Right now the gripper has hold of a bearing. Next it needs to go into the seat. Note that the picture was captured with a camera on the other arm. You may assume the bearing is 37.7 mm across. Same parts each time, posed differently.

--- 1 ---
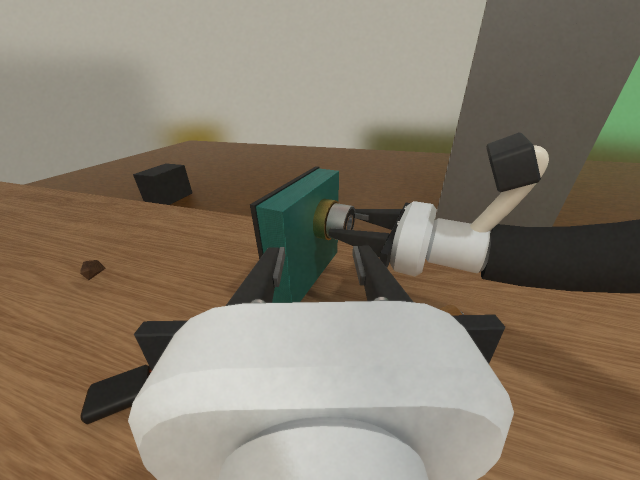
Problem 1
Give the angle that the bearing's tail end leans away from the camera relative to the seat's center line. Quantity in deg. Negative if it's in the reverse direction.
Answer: 0
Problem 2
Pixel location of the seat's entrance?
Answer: [332, 220]
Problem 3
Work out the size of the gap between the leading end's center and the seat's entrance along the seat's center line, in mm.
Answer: 1.2

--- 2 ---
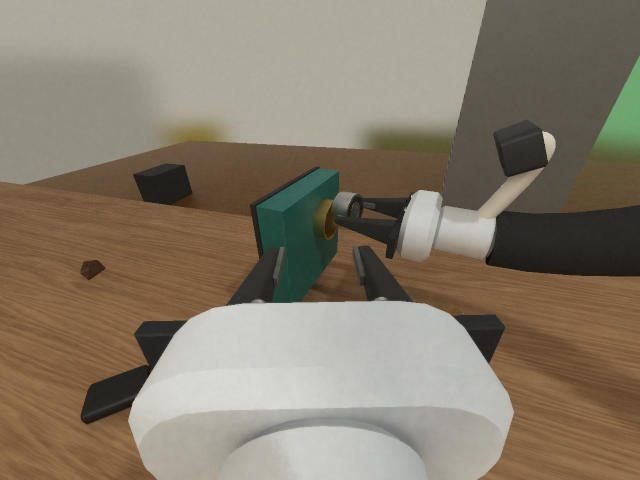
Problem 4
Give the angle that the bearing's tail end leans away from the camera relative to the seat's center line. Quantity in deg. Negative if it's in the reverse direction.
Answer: -11
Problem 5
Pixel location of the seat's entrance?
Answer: [332, 220]
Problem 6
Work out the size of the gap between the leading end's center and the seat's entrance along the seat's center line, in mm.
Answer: 3.8

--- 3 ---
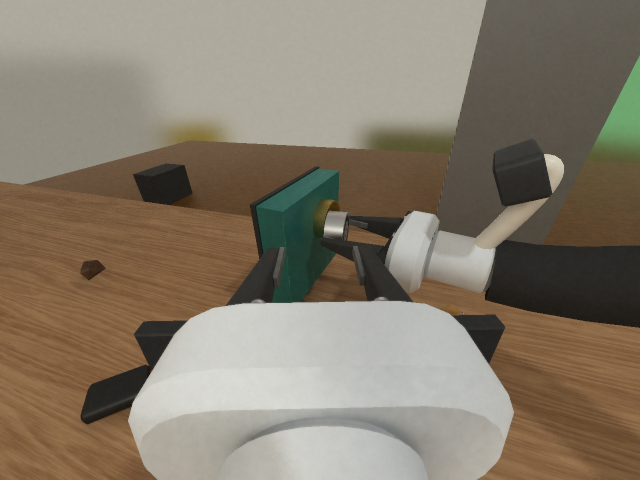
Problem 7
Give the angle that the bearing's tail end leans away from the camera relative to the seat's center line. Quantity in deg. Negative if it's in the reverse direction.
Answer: 9
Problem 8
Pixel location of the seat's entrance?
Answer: [332, 220]
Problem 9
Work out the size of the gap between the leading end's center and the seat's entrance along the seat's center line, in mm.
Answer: 3.7

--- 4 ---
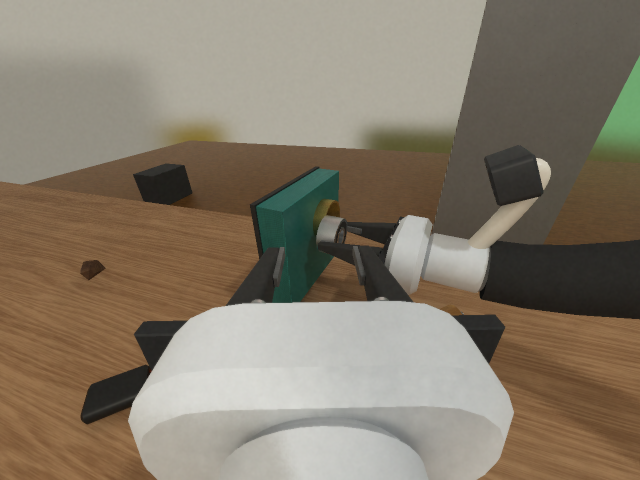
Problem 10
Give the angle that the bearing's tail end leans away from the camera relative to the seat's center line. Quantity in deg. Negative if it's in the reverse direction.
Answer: 1
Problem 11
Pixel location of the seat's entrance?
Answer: [332, 220]
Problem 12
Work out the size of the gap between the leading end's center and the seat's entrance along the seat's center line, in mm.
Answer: 0.5

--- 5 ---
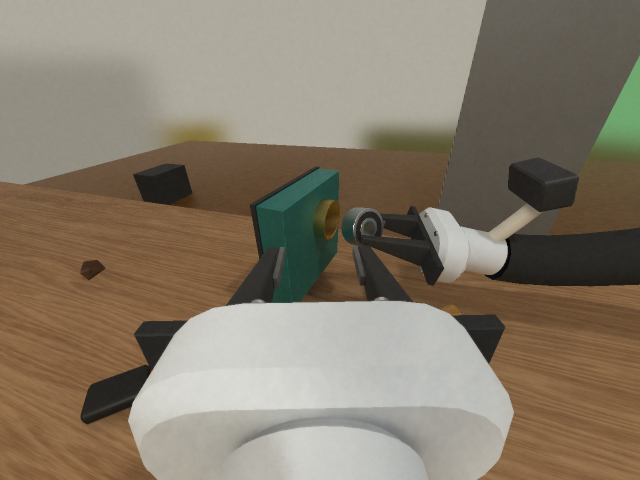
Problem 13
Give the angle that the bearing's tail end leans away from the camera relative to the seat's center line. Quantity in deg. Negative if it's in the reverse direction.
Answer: -34
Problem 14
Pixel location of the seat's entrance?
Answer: [332, 220]
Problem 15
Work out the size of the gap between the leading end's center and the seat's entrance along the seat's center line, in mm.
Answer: 29.3

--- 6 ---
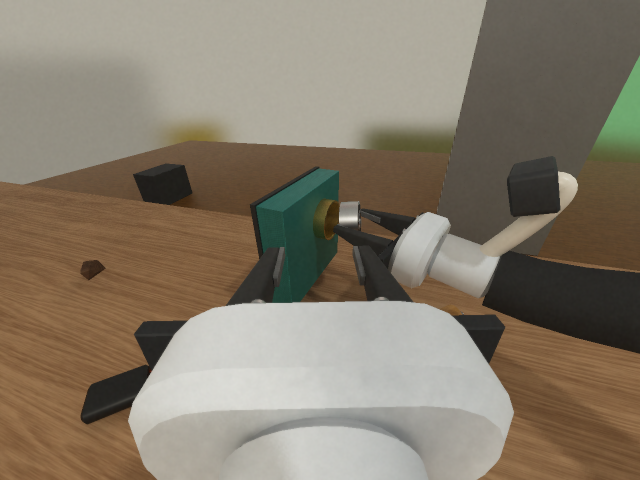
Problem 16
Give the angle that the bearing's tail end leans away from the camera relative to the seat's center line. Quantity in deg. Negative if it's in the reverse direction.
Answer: 9
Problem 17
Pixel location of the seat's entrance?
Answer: [332, 220]
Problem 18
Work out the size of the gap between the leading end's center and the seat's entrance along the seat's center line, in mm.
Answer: 10.7

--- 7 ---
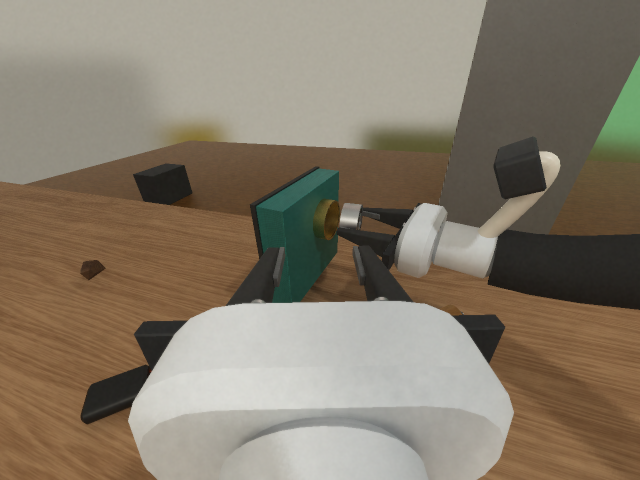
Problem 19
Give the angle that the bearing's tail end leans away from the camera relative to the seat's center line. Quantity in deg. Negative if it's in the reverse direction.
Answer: 8
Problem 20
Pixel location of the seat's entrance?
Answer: [332, 220]
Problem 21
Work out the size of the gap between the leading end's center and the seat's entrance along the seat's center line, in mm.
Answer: 8.3

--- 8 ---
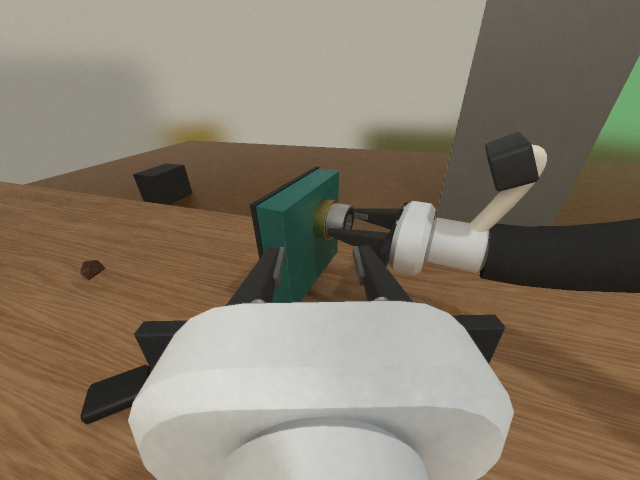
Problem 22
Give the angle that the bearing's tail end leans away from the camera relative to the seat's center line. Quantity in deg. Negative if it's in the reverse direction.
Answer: 0
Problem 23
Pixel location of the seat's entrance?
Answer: [332, 220]
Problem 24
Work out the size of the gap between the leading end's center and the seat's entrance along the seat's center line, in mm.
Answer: 0.1
